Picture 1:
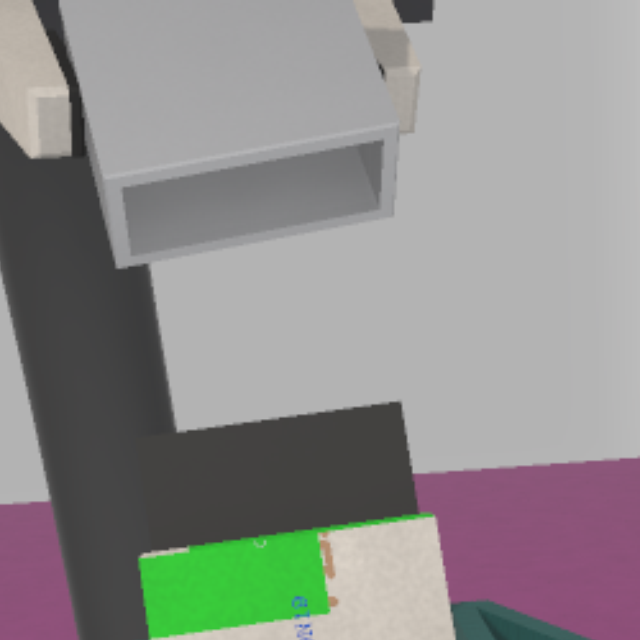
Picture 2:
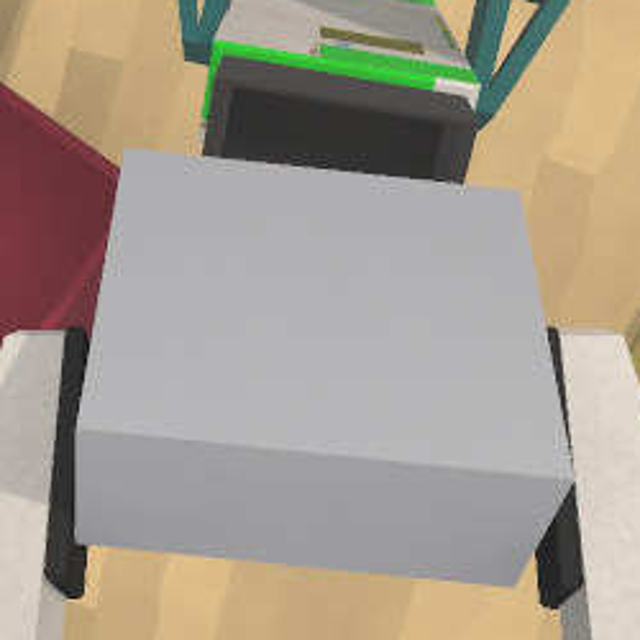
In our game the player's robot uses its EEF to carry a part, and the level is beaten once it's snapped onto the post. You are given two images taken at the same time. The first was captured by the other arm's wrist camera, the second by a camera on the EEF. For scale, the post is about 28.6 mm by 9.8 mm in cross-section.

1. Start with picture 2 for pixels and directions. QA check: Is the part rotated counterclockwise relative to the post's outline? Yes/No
Yes

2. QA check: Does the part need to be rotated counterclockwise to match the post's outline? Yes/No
No

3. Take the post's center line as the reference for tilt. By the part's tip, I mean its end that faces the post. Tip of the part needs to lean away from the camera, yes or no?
Yes

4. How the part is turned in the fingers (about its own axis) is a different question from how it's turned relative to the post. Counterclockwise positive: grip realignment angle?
+9°

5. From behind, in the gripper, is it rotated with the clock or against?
with

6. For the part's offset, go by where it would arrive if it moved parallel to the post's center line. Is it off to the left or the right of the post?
left
